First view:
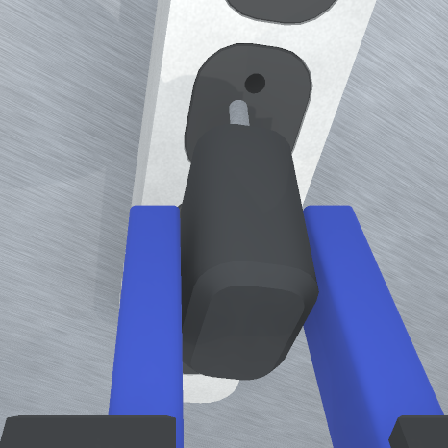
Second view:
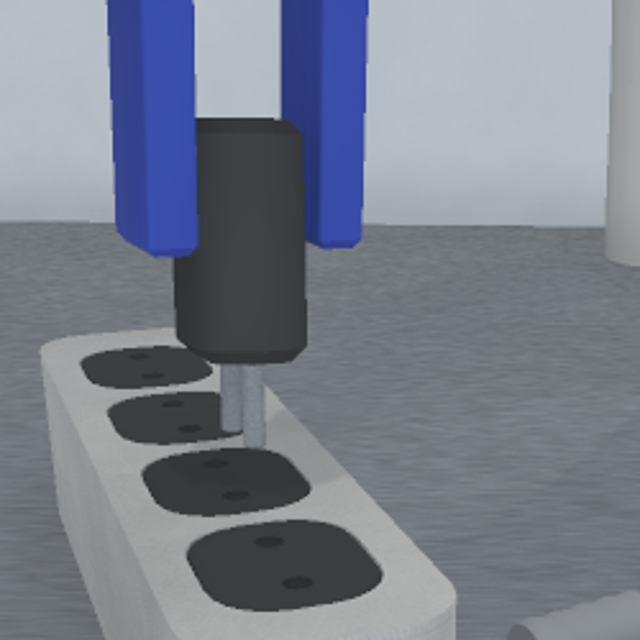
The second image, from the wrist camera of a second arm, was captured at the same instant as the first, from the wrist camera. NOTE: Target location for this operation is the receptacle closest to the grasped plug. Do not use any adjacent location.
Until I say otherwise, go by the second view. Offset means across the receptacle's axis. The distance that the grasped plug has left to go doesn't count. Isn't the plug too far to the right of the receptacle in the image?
Yes

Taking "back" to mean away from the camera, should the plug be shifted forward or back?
forward

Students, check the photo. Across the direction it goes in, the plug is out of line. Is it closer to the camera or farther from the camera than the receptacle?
Farther

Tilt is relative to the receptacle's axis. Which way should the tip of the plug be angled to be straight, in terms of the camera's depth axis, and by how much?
Away from the camera, 8.2°

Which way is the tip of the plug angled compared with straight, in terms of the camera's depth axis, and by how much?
Toward the camera, 8.2°

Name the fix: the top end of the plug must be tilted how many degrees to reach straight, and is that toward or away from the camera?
8.2 degrees toward the camera
